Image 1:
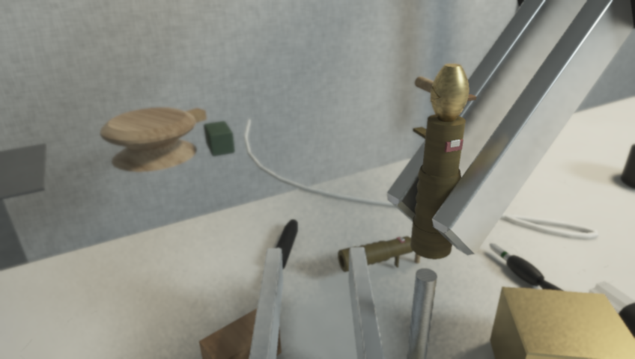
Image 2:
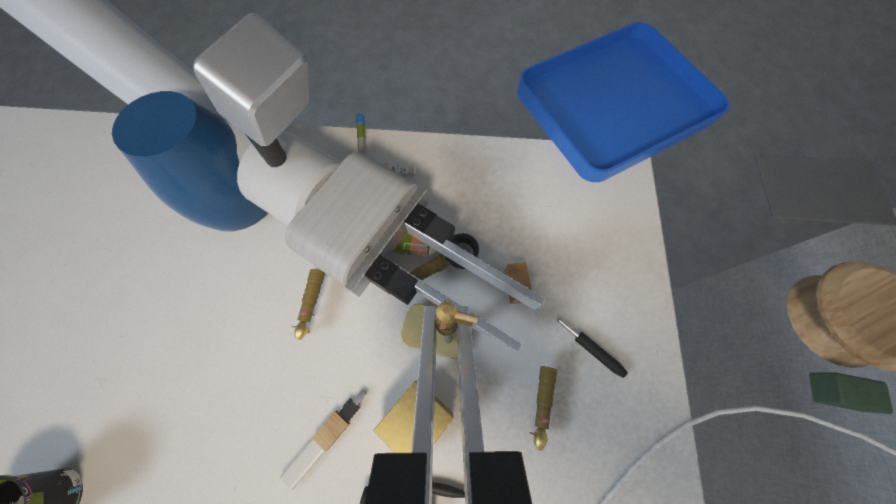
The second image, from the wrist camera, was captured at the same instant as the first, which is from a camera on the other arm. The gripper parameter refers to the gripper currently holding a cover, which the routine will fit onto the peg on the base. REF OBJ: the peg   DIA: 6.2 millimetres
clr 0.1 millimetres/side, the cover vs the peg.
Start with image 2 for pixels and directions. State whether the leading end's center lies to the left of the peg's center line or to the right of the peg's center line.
Left
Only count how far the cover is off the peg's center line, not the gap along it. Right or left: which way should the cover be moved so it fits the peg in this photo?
right
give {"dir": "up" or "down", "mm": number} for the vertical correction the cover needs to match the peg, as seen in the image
{"dir": "down", "mm": 1.0}
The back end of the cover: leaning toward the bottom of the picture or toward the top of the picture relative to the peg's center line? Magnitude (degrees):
0°
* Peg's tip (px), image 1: (426, 274)
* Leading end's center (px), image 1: (430, 247)
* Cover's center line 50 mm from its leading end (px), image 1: (452, 66)
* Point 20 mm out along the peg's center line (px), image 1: (433, 217)
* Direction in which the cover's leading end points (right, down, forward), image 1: [0.02, 0.89, 0.45]
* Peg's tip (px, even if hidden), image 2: (448, 330)
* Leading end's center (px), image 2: (446, 325)
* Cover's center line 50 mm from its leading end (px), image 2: (446, 309)
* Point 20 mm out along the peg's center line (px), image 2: (448, 325)
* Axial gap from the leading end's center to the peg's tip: 10.8 mm
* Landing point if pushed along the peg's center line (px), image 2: (446, 328)
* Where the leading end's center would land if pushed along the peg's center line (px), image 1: (426, 278)
